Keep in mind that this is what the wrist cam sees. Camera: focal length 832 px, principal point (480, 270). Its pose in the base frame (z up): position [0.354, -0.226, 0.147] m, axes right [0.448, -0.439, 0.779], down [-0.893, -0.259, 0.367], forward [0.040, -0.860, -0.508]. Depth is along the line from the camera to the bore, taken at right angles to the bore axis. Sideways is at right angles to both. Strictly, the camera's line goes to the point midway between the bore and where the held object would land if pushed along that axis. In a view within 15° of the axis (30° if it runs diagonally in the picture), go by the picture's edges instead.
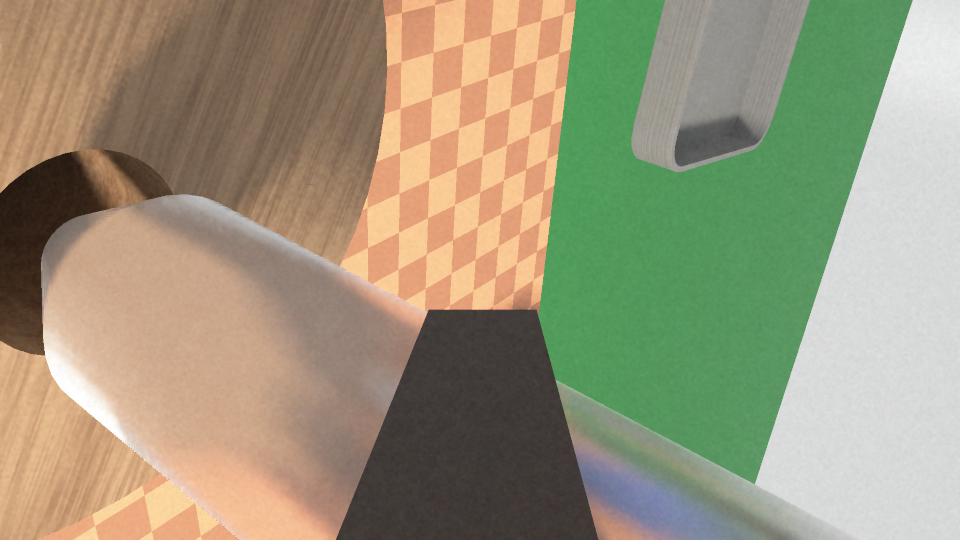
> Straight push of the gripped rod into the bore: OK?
Yes. It's lined up and straight, so slide it straight in.
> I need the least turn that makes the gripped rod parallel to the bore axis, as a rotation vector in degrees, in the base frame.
[0, 0, 0]
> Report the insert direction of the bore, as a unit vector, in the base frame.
[0.00, 0.00, -1.00]
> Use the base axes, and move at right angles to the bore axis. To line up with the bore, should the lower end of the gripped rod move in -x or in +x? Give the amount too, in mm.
0.0 mm
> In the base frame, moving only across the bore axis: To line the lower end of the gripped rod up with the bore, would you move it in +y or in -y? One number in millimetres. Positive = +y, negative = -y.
0.0
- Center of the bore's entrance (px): (84, 255)
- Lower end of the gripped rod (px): (85, 255)
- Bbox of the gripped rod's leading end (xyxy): [41, 214, 126, 296]
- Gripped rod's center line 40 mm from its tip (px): (303, 401)
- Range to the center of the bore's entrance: 11.4 cm
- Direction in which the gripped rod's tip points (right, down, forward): [-0.78, -0.37, 0.51]
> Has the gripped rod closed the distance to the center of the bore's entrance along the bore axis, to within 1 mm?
Yes
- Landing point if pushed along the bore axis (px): (85, 255)
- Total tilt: 0°
